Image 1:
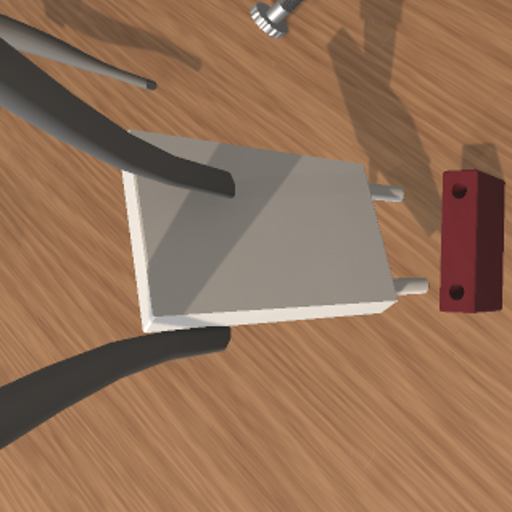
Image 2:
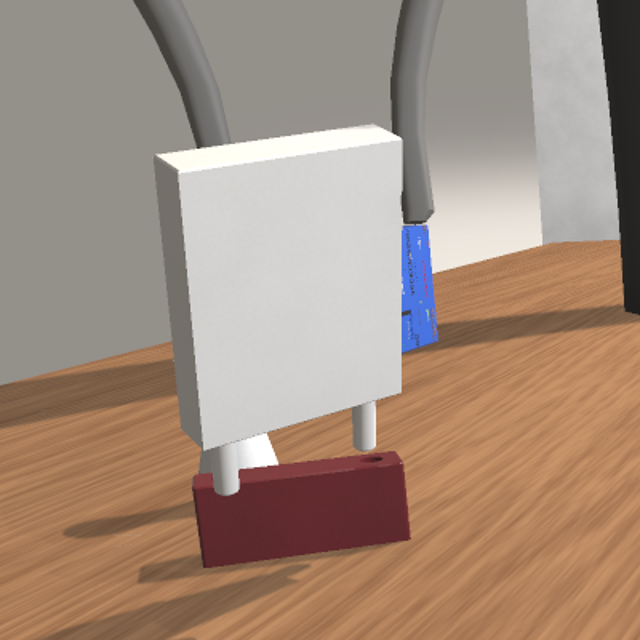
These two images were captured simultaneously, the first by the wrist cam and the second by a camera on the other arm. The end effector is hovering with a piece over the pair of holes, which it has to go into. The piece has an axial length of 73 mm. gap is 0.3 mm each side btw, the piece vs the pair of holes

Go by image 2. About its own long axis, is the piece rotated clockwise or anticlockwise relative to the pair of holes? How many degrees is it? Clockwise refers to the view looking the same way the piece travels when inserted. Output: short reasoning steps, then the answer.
Across its tip, its midline runs from (216, 494) to (373, 444)
Matched to the pair of holes, that would run from (206, 475) to (386, 461)
So it's rolled about 24° anticlockwise
Final answer: 24° anticlockwise

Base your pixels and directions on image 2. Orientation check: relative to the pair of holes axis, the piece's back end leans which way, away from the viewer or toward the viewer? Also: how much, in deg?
19° toward

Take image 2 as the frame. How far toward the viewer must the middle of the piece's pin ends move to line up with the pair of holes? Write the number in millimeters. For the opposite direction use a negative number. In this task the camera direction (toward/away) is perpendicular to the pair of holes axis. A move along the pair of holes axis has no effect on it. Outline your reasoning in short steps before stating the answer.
Image 2: tip at (298, 468), pair of holes at (298, 468)
Image 1: tip at (413, 238), pair of holes at (457, 241)
Let g be the gap along the axis, d the offset away from image 2's camera, and s the offset to the right in image 2
s ≈ 0.0 mm
In image 2 it looks 0.0 mm out along the axis: 0.97 g + 0.22 d = 0.0
In image 1 it looks 14.7 mm out along the axis: 0.55 g - 0.83 d - 0.08 s = 14.7
Solving: g = 3.5 mm, d = -15.4 mm
Final answer: -15.4

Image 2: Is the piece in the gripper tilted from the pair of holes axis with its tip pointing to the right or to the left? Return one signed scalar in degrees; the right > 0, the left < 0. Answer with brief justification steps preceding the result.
Tip at (298, 468)
50 mm back along its center line: (288, 257)
If it were straight, that would be at (271, 240)
The difference has a component of 14.4 px to the right
At about 4.97 px/mm, that's 14.4 / 4.97 = 2.9 mm
Its back end leans asin(2.9 / 50) = 3° that way, so its tip points to the left
Final answer: -3

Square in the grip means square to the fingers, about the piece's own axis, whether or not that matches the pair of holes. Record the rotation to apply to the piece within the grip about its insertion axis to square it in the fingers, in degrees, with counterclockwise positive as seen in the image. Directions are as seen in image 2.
-24°

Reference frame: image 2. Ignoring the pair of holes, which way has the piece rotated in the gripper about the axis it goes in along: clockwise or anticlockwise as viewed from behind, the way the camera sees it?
anticlockwise

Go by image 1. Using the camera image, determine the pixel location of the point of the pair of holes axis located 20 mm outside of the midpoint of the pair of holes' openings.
(420, 235)

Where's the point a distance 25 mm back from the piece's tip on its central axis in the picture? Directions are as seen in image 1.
(340, 236)

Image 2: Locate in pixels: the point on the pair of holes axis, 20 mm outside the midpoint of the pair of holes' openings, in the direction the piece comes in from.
(288, 384)

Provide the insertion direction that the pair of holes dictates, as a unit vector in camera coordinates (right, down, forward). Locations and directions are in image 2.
[0.06, 0.97, 0.23]

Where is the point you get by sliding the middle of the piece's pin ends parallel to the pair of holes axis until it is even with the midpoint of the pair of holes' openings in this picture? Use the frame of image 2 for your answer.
(300, 483)

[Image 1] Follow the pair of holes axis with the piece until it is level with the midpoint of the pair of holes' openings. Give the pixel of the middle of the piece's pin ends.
(419, 239)

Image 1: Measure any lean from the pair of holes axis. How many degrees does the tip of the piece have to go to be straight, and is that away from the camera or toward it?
19°, away from the camera

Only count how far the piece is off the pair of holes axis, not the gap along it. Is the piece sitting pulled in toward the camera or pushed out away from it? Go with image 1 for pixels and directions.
Pushed out away from the camera, 15.3 mm.

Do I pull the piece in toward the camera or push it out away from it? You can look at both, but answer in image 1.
Pull it in toward the camera, 15.3 mm.
